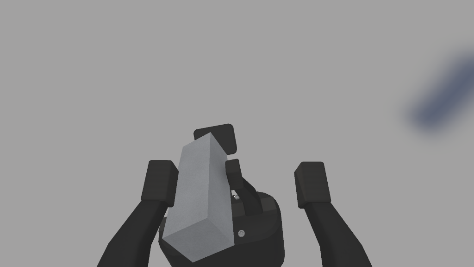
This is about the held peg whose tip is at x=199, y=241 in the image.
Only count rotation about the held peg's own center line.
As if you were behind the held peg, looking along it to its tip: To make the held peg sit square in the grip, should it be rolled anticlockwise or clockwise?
anticlockwise
